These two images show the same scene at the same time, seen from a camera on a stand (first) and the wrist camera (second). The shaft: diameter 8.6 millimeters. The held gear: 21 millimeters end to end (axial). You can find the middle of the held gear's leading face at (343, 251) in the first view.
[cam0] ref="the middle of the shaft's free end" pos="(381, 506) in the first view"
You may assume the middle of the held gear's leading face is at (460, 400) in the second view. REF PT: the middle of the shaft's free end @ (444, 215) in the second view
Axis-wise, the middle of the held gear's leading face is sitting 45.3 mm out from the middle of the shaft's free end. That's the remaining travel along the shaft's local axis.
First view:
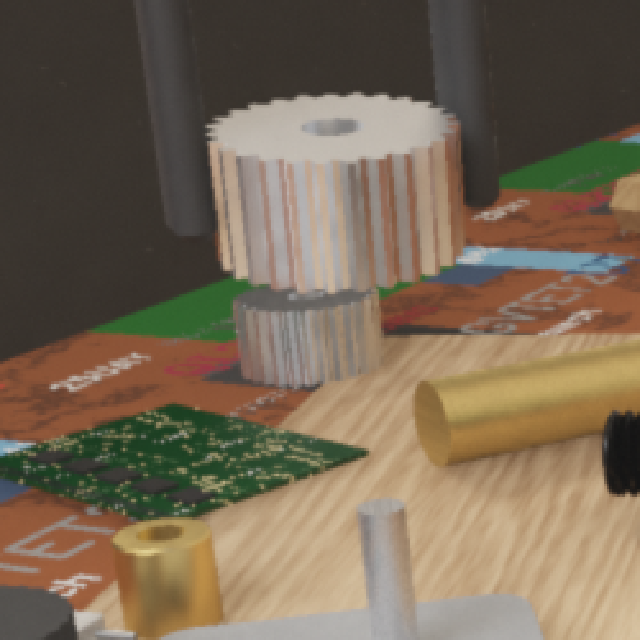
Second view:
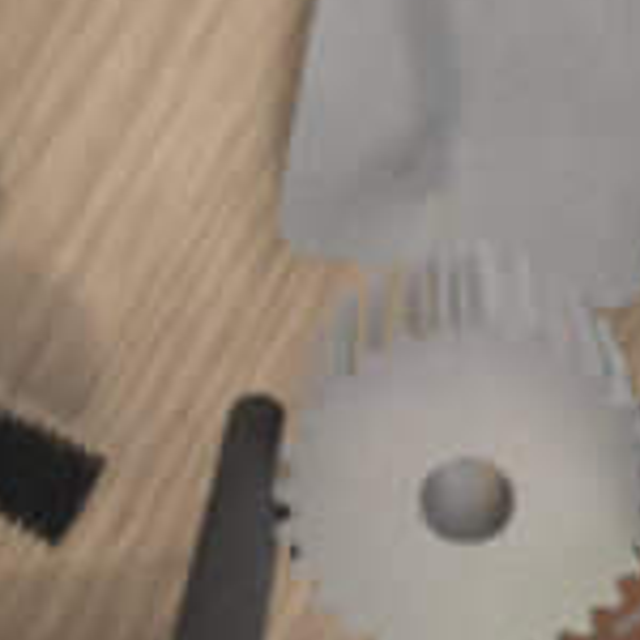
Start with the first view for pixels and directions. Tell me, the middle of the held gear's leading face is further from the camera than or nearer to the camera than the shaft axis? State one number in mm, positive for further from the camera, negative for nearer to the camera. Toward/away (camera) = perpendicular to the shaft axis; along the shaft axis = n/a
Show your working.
The first view: leading end at (343, 251), shaft at (381, 506)
The second view: leading end at (460, 400), shaft at (444, 215)
Let g be the gap along the axis, d the offset away from the first view's camera, and s the offset to the right in the first view
s ≈ -1.7 mm
In the first view it looks 43.4 mm out along the axis: 0.95 g + 0.32 d = 43.4
In the second view it looks 22.6 mm out along the axis: 0.46 g + 0.86 d - 0.23 s = 22.6
Solving: g = 45.1 mm, d = 1.7 mm
=> 1.7
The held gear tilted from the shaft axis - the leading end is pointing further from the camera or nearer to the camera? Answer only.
further
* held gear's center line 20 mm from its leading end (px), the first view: (333, 133)
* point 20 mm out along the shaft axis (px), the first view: (369, 397)
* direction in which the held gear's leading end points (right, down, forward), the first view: [0.00, 0.87, 0.49]
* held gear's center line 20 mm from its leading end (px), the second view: (466, 494)
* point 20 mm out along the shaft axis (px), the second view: (446, 280)
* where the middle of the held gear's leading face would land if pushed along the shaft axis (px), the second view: (452, 226)
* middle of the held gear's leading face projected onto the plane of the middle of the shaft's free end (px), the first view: (371, 504)
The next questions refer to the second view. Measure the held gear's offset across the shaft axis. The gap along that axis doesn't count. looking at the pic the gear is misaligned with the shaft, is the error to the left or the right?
to the right
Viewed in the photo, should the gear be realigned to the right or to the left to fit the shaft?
Left
